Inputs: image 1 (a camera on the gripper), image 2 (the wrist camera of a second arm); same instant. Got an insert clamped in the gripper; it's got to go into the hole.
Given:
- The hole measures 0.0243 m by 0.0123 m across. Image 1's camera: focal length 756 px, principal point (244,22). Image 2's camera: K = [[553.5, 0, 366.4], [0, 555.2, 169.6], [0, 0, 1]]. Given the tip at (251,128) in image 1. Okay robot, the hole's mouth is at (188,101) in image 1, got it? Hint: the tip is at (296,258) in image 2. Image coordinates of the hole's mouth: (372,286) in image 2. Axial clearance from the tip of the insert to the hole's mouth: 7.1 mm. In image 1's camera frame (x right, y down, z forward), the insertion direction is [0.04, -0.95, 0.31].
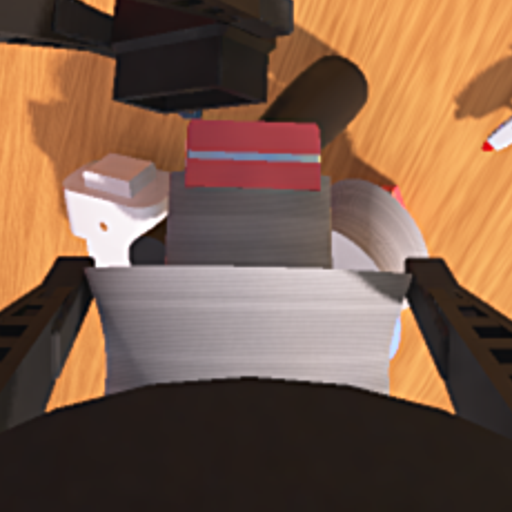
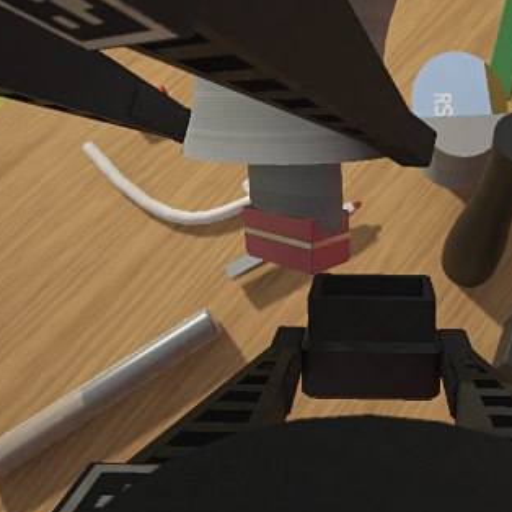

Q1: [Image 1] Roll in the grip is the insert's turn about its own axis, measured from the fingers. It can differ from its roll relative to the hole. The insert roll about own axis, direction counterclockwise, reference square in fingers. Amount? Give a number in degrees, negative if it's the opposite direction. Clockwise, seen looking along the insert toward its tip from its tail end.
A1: -5
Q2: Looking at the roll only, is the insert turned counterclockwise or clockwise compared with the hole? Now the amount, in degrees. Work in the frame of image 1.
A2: 41° clockwise
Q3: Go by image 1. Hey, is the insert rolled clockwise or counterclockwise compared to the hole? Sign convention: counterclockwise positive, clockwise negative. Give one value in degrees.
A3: -41
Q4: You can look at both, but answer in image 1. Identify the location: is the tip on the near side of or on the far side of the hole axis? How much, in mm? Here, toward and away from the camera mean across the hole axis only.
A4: 12.4 mm to the near side
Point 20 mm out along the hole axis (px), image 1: (181,201)
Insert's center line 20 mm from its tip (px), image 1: (249,239)
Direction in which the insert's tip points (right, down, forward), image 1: [0.02, -0.94, 0.35]
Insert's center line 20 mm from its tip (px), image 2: (292,172)
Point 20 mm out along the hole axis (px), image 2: (373,202)
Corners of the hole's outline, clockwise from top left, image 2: (323,276), (421,278), (426,296), (318,295)
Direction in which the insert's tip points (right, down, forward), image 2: [0.03, 0.99, 0.16]
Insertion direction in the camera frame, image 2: [-0.01, 0.99, 0.15]
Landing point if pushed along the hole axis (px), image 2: (297,287)
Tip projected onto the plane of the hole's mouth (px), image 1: (252,90)
